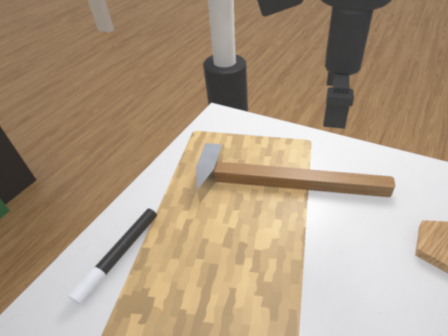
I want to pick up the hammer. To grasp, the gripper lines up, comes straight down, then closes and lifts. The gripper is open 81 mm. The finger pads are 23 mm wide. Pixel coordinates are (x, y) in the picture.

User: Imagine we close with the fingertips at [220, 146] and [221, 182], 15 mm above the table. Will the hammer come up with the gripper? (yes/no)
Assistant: yes
